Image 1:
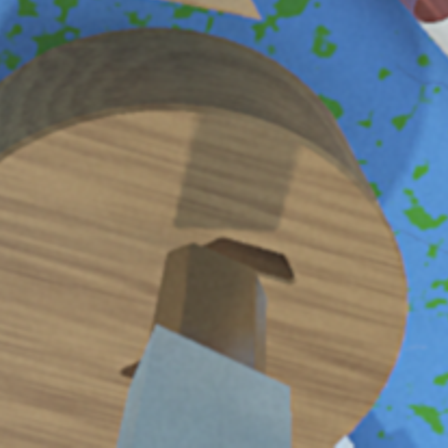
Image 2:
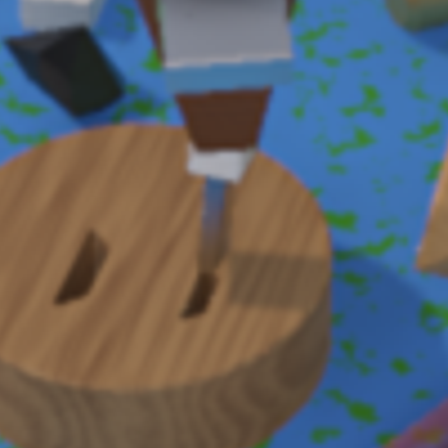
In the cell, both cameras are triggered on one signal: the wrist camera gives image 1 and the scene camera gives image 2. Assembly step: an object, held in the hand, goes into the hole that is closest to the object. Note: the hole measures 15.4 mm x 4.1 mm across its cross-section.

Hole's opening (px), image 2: [203, 291]
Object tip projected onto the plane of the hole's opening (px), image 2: [215, 273]
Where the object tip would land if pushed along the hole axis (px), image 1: [215, 244]

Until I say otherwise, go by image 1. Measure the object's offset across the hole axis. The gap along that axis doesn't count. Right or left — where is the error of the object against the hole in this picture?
Left

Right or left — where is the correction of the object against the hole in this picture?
Right

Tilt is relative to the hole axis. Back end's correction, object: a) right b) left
a
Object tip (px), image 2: [215, 258]
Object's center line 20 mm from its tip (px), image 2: [224, 162]
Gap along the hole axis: 3.8 mm

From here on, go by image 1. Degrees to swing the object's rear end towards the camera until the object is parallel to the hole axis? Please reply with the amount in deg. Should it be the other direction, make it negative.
-9

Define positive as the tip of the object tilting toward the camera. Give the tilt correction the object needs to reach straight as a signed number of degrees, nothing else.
9
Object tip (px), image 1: [220, 264]

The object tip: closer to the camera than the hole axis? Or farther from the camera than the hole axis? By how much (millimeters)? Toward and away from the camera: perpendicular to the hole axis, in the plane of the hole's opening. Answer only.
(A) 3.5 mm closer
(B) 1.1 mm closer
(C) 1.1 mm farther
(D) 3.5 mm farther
A
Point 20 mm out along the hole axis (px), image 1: [280, 386]
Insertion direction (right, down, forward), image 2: [0.02, 0.78, 0.63]
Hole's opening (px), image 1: [248, 258]
